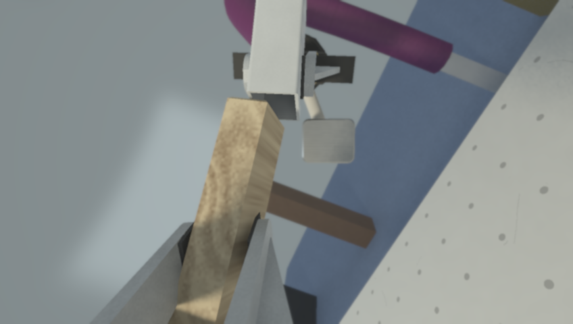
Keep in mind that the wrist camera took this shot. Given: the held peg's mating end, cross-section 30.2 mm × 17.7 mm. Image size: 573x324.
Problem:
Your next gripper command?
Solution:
Tilt the held peg's rear end 7.8 deg to the right, pivoting on its leading end. Turn it 9.1 deg clockwise, as seen from its rear end. Move the held peg 7.4 mm to the right and 3.1 mm toward the viewer. Then guide it straight in.
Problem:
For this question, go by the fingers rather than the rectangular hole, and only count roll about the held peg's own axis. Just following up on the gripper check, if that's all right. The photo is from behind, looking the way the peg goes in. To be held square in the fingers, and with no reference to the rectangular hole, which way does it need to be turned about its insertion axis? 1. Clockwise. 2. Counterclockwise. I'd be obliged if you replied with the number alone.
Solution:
1
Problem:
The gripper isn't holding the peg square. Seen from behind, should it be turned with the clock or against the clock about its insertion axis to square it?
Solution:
It should be turned with the clock.
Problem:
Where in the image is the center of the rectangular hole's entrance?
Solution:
(276,108)
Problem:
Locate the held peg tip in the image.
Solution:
(259,112)
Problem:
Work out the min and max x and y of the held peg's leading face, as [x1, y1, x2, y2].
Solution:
[232, 96, 282, 124]
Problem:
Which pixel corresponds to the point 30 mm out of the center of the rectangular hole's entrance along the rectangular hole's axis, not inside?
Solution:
(270,173)
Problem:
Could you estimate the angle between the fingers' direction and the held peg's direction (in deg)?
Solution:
63.3 deg
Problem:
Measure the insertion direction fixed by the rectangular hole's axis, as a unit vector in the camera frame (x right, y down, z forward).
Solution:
[0.07, -0.98, 0.18]
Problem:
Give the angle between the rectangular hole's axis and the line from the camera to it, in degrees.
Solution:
68.6 deg
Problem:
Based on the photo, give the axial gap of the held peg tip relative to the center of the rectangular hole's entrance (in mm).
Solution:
1.6 mm
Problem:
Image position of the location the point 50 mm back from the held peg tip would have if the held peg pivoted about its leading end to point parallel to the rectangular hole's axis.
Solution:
(249,222)
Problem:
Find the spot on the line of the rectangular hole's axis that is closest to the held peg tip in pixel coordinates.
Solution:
(275,111)
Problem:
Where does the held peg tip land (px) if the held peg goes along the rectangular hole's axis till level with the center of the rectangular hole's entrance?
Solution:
(259,108)
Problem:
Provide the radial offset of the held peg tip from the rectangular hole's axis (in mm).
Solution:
8.1 mm
